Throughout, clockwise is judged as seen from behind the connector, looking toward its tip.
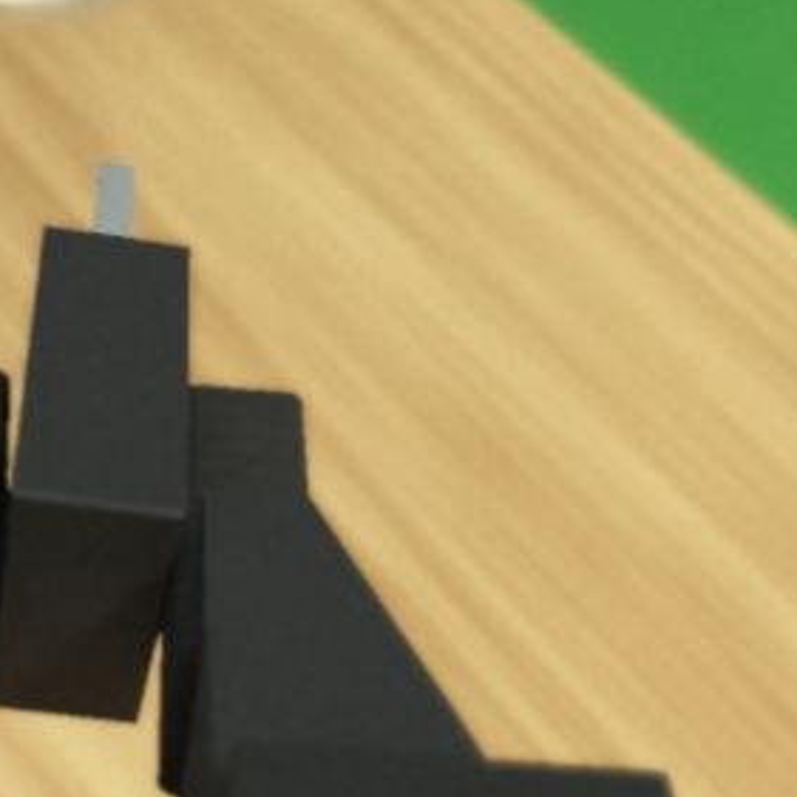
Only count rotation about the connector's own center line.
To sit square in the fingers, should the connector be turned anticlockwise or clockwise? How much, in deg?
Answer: anticlockwise, 4 degrees
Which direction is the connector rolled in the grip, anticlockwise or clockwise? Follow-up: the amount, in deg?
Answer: clockwise, 4 degrees
